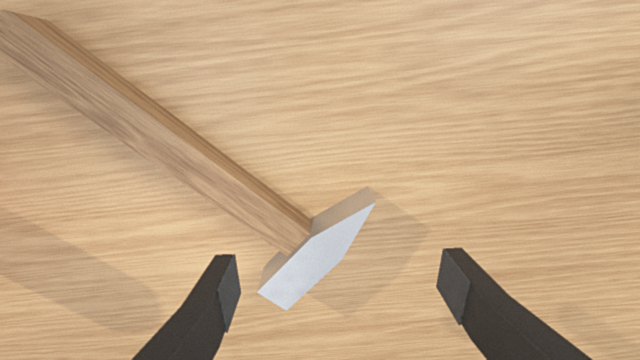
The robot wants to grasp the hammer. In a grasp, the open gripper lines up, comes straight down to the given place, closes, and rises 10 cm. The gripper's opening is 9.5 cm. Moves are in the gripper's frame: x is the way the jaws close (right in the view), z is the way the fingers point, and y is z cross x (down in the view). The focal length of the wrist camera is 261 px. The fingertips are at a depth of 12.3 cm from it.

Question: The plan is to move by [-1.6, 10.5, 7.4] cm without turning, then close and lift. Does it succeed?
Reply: No

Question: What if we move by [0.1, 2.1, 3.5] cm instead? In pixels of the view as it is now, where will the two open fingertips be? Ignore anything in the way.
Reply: [259, 262] and [410, 258]

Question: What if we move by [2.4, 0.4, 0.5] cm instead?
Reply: [291, 271] and [481, 265]

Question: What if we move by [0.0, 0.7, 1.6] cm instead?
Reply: [248, 263] and [424, 258]

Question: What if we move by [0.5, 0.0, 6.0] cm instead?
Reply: [269, 213] and [407, 209]
